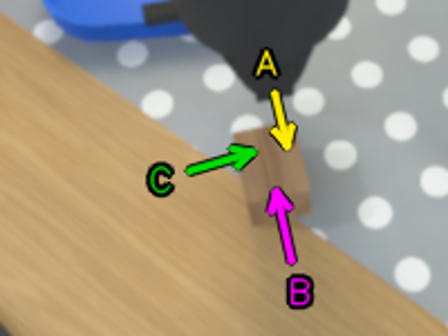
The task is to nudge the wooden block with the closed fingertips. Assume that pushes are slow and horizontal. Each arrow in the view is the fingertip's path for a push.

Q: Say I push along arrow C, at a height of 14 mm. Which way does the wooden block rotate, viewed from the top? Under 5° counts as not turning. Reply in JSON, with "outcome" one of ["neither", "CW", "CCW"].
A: {"outcome": "CW"}
